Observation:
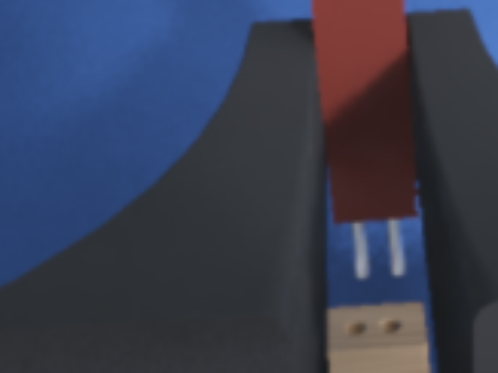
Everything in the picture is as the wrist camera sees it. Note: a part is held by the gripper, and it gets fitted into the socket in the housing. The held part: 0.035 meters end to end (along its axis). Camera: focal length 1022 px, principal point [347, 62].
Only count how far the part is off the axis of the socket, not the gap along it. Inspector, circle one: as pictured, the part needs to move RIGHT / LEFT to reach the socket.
Left
